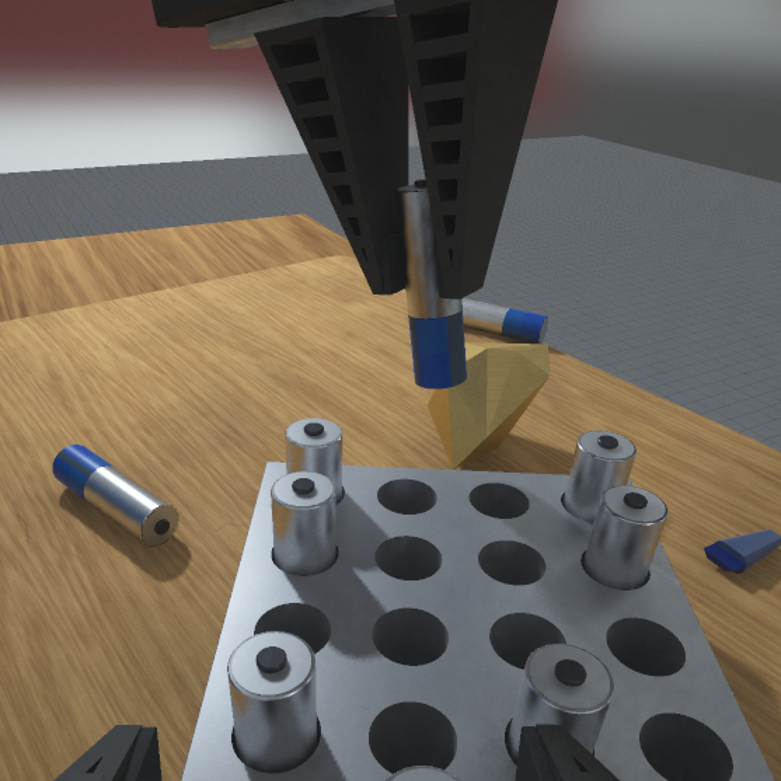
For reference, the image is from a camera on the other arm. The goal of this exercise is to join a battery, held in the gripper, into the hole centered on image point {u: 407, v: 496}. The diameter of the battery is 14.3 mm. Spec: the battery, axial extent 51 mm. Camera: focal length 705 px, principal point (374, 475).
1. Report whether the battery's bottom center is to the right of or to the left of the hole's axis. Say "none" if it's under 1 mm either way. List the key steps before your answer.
Bottom at (440, 380), hole at (407, 496)
Gap along the axis ≈ 21.6 mm
Pushed straight in, it lands at (434, 446)
Its miss has a component of 22.6 px to the right
Scale that way ≈ 3.61 px/mm
Offset = 22.6 / 3.61 = 6.3 mm
Final answer: Right
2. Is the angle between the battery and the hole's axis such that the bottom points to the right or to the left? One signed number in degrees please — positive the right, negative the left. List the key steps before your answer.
Bottom at (440, 380)
50 mm back along its center line: (424, 185)
If it were straight, that would be at (460, 188)
The difference has a component of 35.8 px to the left
At about 4.21 px/mm, that's 35.8 / 4.21 = 8.5 mm
Its upper end leans asin(8.5 / 50) = 10° that way, so its bottom points to the right
Final answer: 10
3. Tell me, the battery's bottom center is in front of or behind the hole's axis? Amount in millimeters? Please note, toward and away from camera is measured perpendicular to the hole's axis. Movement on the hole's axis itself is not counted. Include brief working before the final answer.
Bottom at (440, 380), hole at (407, 496)
Gap along the axis ≈ 21.6 mm
Pushed straight in, it lands at (434, 446)
Its miss has a component of 51.5 px away from the viewer
Scale that way ≈ 2.01 px/mm
Offset = 51.5 / 2.01 = 25.6 mm
Final answer: Behind, 25.6 mm
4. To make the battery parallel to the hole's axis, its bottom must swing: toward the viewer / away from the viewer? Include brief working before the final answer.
If it were straight, the battery would be seen about 63° from end-on
It's seen about 69° from end-on
Its upper end leans 69 - 63 = 6° away from the viewer, so its bottom points toward the viewer
Final answer: Away
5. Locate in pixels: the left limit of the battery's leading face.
(415, 382)
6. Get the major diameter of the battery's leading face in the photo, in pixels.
52 px
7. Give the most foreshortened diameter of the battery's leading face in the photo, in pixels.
18 px
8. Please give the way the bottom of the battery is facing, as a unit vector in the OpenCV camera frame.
[0.12, 0.88, 0.46]
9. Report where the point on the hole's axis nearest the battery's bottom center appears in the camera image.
(412, 425)
